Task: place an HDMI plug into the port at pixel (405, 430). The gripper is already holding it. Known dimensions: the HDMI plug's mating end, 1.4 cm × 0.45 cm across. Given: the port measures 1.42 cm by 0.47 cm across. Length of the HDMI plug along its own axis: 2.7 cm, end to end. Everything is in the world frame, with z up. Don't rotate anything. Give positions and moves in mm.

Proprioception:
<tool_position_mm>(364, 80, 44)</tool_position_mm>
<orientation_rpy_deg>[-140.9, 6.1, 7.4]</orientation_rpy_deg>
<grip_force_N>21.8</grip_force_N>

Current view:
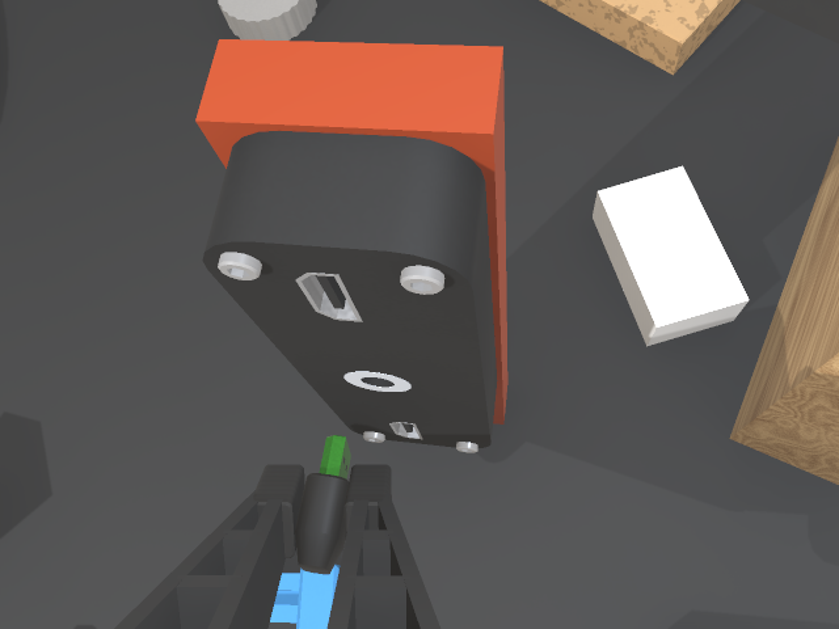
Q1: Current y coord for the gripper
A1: 80
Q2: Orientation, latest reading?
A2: [-140.9, 6.1, 7.4]
